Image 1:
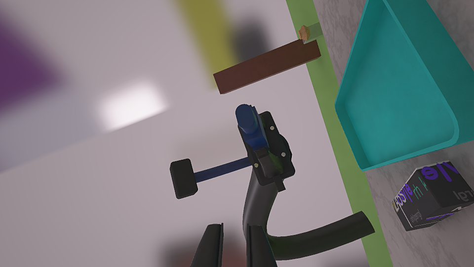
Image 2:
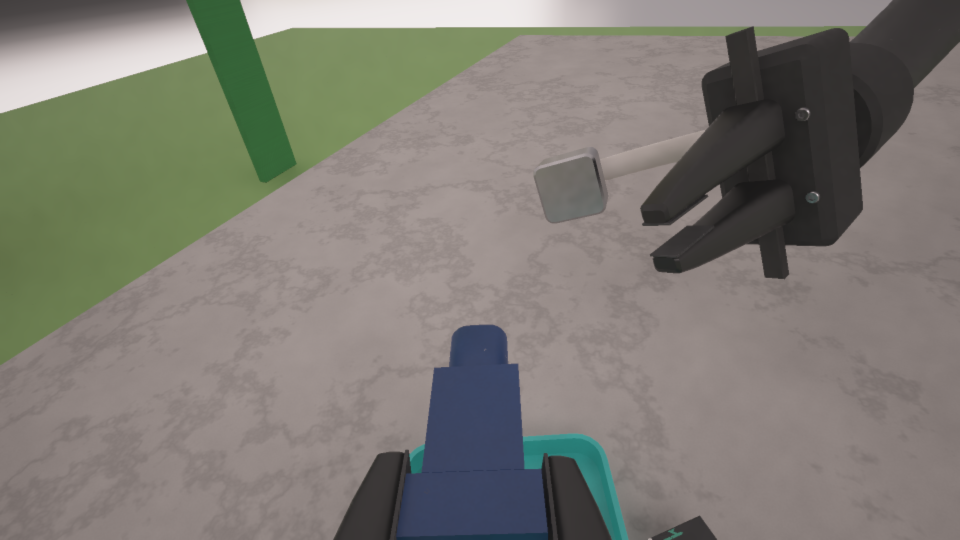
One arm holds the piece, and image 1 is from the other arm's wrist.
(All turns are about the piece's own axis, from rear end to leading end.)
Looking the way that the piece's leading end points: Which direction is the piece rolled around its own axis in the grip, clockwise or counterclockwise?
counterclockwise
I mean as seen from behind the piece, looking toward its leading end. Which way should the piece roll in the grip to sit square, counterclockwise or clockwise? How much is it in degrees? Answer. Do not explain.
clockwise, 6 deg
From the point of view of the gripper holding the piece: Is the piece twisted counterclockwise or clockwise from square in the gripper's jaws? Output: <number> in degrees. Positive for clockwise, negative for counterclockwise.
-6
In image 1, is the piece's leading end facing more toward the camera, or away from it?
toward
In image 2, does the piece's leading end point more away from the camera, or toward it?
away
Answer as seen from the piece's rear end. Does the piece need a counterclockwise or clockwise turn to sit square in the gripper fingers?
clockwise
